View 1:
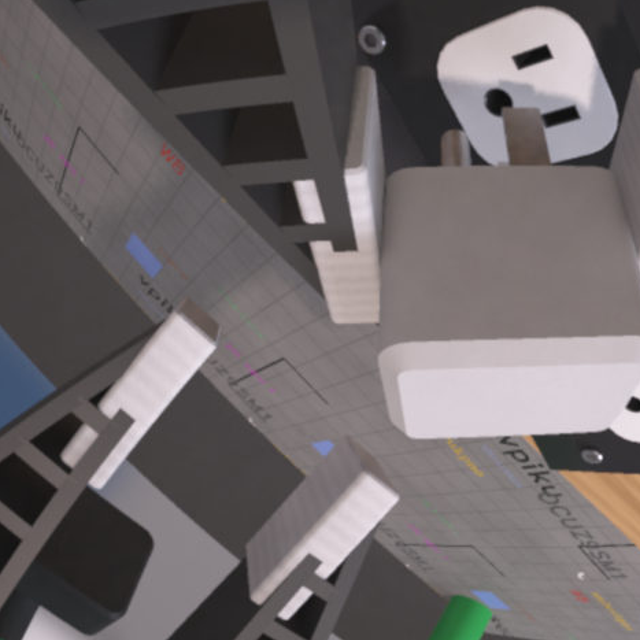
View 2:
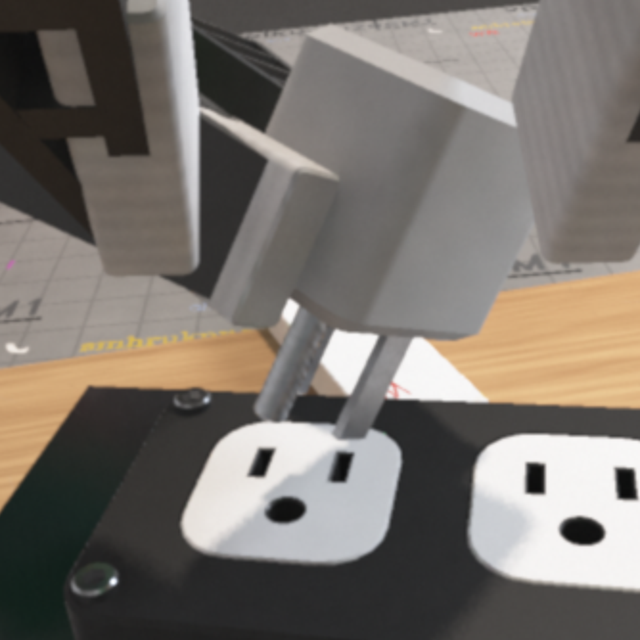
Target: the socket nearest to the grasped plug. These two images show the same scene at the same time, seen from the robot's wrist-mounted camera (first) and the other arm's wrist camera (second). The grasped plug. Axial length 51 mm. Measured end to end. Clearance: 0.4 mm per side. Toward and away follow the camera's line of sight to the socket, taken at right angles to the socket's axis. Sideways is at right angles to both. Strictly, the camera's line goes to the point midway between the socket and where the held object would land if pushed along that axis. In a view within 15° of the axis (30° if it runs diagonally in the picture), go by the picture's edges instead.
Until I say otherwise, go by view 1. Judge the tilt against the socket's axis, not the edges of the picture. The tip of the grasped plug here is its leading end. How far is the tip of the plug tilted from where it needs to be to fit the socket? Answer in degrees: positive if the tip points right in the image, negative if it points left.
-30°
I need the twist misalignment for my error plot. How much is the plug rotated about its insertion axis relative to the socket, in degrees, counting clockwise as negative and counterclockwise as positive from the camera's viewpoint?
-33°
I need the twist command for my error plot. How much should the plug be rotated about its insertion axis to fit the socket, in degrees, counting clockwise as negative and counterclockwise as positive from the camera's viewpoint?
33°
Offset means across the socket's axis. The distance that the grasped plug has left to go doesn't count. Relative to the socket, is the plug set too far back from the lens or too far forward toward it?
Too far back from the lens, 3 mm.
